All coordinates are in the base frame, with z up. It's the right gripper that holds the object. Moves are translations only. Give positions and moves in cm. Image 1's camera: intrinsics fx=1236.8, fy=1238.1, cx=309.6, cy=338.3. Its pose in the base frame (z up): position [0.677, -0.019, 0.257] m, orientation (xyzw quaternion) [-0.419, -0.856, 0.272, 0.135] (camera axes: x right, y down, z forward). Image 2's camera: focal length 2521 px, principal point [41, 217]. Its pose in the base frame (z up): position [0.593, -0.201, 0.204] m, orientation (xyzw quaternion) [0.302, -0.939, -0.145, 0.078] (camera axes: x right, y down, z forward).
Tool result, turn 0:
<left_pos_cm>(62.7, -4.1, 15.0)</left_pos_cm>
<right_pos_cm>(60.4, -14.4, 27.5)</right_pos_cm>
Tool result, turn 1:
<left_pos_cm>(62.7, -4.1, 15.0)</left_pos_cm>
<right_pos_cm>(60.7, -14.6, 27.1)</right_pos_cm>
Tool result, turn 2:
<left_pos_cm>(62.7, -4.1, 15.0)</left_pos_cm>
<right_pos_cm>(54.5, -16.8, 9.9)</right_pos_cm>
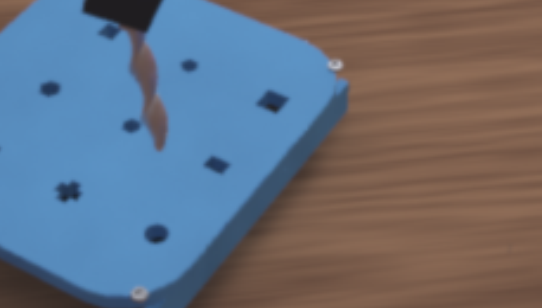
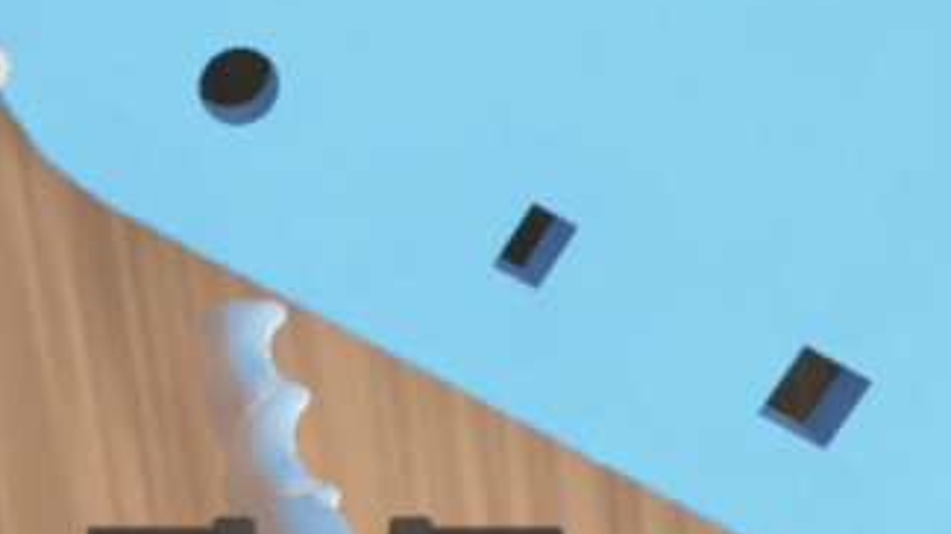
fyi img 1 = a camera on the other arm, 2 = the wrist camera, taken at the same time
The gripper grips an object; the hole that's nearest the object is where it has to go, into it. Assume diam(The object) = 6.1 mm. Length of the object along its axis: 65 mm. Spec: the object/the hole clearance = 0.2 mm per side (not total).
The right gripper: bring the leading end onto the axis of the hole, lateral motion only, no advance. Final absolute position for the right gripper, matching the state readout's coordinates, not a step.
(54.4, -17.5, 9.9)
